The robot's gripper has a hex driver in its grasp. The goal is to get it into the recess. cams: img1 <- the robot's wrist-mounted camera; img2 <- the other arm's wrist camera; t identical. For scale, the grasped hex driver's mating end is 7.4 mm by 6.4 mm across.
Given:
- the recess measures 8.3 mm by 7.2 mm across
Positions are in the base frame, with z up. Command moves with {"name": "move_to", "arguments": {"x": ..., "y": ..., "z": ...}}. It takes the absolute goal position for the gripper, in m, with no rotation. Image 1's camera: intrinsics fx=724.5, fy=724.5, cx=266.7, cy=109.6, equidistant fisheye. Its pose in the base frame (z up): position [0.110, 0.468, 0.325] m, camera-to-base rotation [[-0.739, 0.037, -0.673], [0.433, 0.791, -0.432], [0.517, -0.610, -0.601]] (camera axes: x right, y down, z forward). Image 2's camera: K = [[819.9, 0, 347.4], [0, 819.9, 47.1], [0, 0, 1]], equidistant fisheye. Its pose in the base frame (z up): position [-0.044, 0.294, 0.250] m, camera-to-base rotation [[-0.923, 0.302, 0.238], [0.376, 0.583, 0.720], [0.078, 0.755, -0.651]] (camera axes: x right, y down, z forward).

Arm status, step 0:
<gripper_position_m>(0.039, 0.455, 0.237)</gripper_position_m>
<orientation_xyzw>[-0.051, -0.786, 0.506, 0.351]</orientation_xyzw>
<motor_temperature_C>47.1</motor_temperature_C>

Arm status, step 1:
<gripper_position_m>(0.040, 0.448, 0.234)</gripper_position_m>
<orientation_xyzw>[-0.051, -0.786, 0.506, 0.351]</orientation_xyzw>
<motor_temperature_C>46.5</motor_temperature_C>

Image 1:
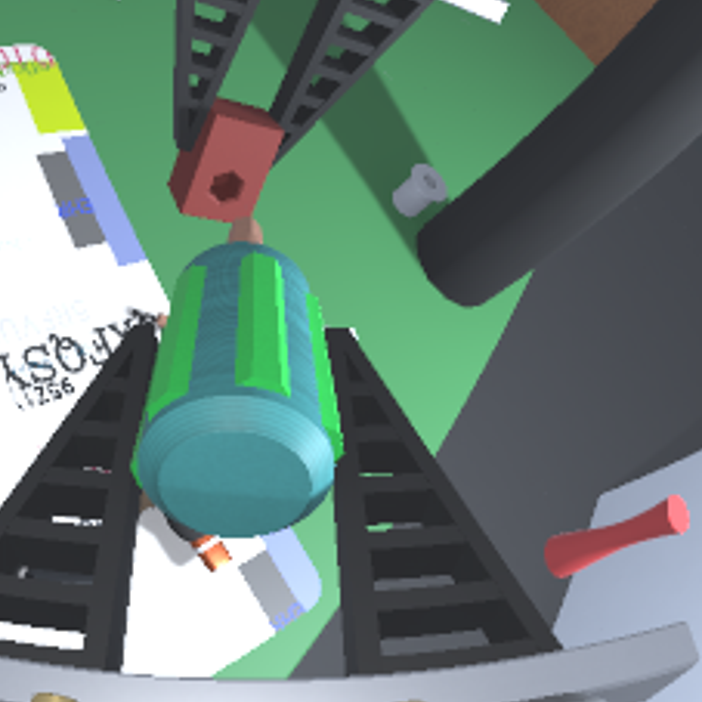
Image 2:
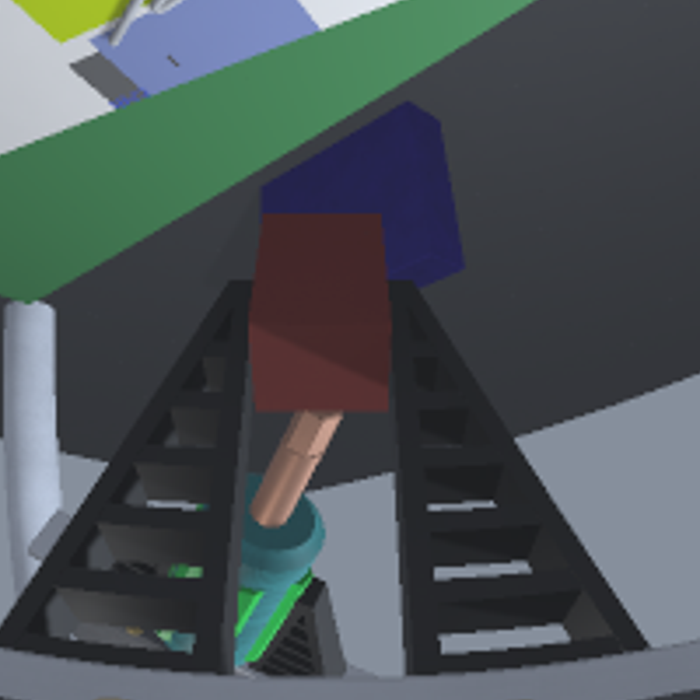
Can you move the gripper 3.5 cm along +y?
{"name": "move_to", "arguments": {"x": 0.040, "y": 0.483, "z": 0.234}}

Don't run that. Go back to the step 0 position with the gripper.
{"name": "move_to", "arguments": {"x": 0.039, "y": 0.455, "z": 0.237}}
